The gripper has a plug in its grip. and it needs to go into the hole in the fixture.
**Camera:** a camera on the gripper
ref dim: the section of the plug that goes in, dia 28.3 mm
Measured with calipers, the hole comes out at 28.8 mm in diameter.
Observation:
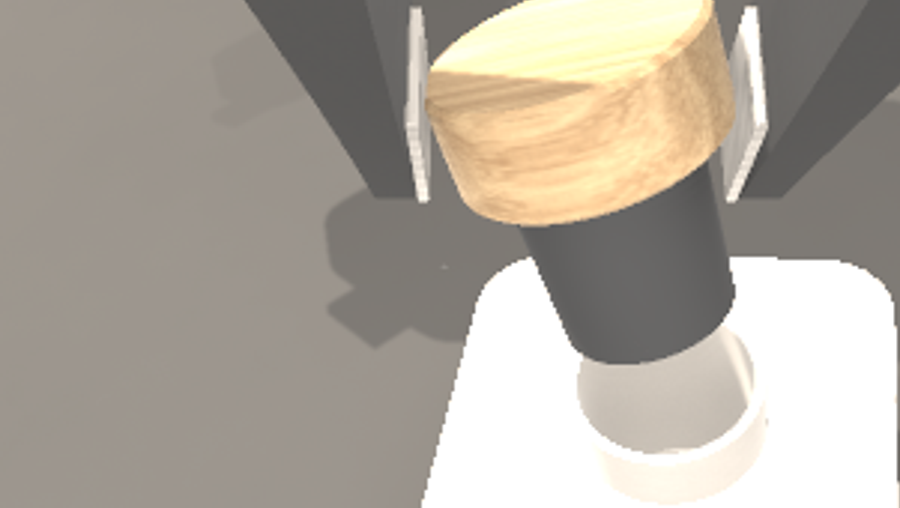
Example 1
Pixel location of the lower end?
[648, 307]
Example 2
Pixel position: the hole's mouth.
[664, 378]
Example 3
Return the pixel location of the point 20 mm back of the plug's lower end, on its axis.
[612, 198]
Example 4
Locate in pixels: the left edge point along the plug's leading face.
[565, 329]
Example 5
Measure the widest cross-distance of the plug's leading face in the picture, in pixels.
175 px
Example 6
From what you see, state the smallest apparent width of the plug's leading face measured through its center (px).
100 px
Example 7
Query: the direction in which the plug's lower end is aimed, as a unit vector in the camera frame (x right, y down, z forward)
[0.33, 0.77, 0.55]
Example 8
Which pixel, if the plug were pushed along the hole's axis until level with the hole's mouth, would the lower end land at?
[658, 366]
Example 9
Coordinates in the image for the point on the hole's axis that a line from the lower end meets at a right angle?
[655, 320]
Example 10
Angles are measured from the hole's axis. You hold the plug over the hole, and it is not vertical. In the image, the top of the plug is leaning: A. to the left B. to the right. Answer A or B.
A
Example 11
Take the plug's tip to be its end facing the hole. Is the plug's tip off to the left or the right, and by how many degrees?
The right, 8°
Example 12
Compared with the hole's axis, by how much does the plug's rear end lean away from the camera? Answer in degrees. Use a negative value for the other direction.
15
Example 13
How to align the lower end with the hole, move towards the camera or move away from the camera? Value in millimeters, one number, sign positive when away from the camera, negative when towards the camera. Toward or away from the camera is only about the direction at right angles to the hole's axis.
-2.7
